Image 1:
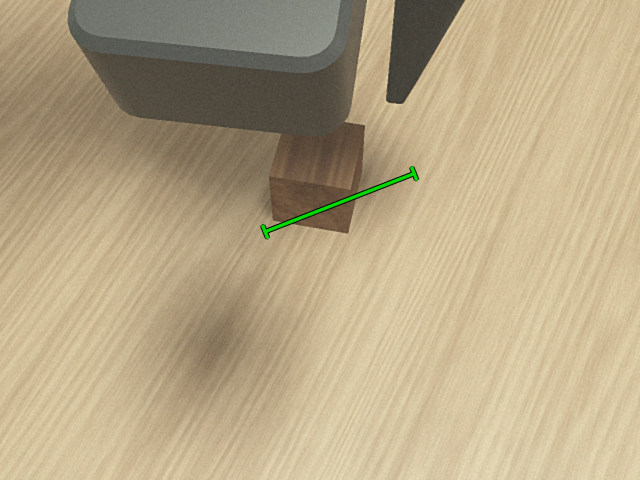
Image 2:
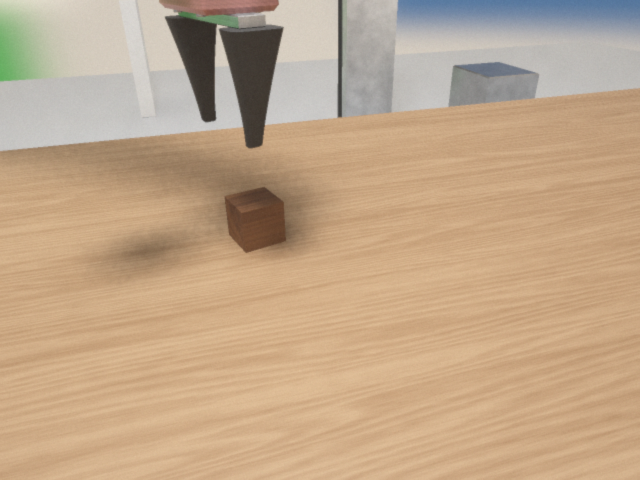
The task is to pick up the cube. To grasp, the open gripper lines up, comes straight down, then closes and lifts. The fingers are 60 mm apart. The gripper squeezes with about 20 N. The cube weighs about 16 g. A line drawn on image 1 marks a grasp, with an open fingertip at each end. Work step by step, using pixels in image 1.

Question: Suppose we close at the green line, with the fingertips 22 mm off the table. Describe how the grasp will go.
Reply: Open fingertips: (265, 231) and (414, 173)
Way in: clear.
The fingers overlap it by 7 mm from their tips.
They only catch its edge, so the first finger pushes it aside.
Answer: A finger catches its edge, and pushes it aside.
